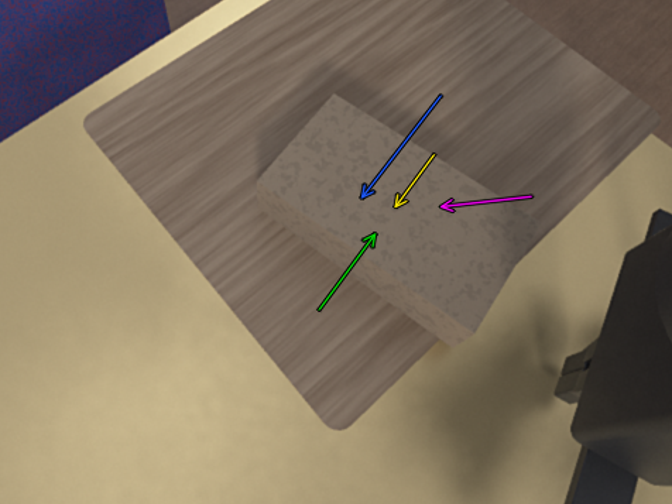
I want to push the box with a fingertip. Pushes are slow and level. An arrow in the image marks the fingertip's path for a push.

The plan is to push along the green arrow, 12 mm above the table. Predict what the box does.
It slides along with almost no turn.

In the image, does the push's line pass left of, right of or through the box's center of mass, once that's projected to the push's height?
Through it

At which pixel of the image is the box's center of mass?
(390, 214)

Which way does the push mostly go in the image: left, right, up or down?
up
